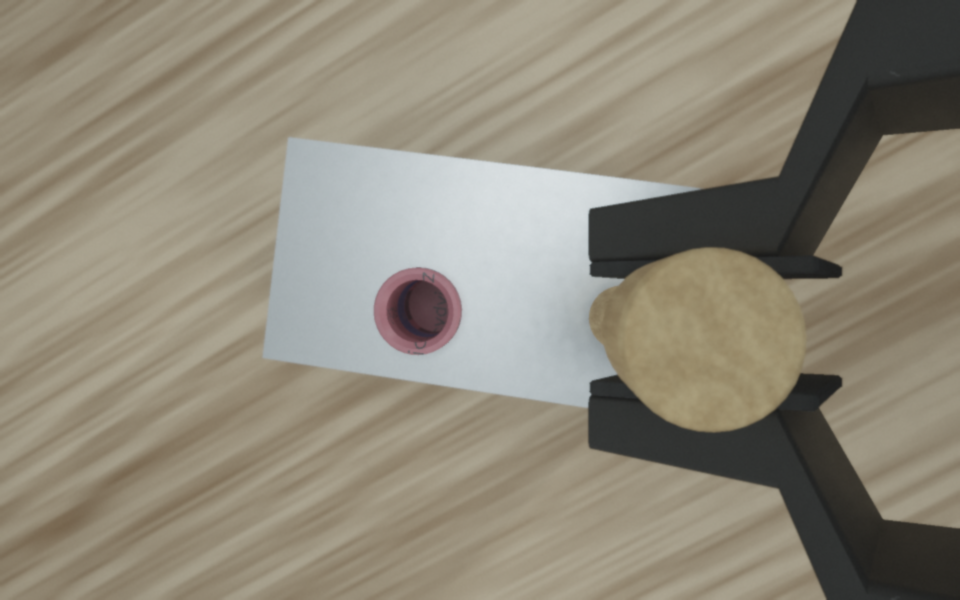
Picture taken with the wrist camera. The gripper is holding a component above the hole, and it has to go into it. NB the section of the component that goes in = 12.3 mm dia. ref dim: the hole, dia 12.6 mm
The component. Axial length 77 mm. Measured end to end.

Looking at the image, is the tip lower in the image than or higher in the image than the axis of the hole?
lower

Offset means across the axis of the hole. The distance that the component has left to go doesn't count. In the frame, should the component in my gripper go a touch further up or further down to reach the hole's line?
up

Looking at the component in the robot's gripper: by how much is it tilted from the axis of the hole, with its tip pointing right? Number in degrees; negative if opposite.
-0.4

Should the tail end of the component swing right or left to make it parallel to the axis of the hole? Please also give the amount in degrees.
left, 0.4 degrees

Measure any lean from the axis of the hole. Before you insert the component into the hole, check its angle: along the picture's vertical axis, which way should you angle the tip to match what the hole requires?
Up

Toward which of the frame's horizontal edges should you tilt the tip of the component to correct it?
Toward the top edge
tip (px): (621, 318)
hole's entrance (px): (416, 311)
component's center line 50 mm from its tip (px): (663, 328)
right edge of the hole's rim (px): (447, 311)
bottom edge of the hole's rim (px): (416, 343)
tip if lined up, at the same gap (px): (413, 312)
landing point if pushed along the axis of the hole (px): (620, 317)
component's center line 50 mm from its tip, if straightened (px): (660, 349)
